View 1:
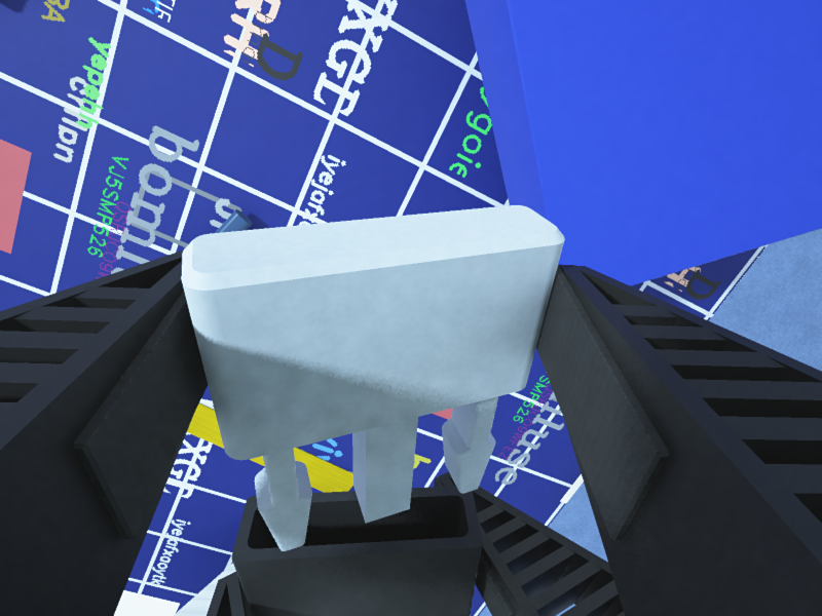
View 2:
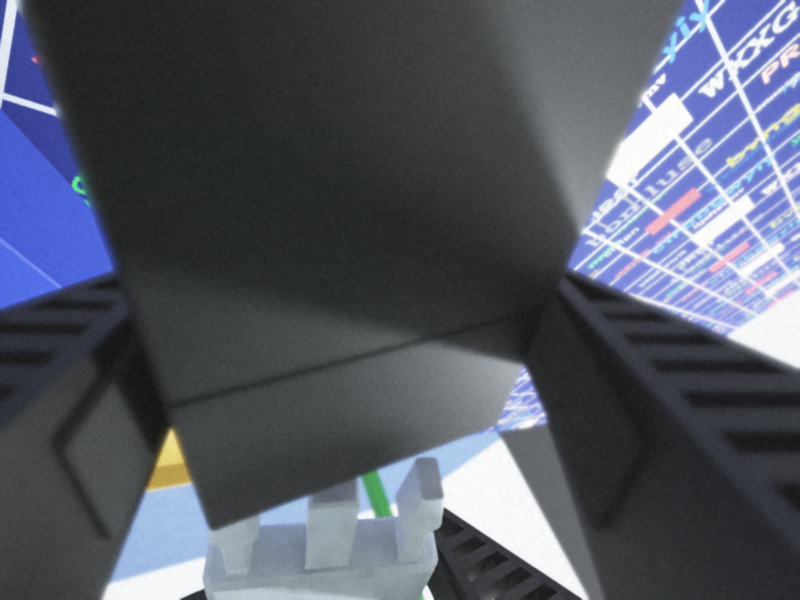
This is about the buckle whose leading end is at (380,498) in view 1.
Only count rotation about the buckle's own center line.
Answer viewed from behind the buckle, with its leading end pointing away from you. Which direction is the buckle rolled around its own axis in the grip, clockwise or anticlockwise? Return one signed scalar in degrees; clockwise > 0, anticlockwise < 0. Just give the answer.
-20

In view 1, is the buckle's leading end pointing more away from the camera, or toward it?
Away
